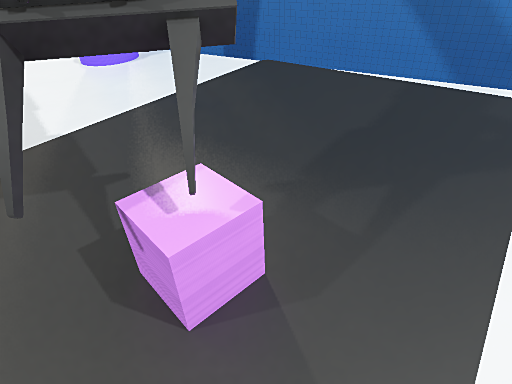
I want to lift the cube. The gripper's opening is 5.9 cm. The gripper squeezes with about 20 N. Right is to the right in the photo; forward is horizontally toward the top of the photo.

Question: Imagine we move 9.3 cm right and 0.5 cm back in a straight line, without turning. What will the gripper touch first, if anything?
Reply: Nothing
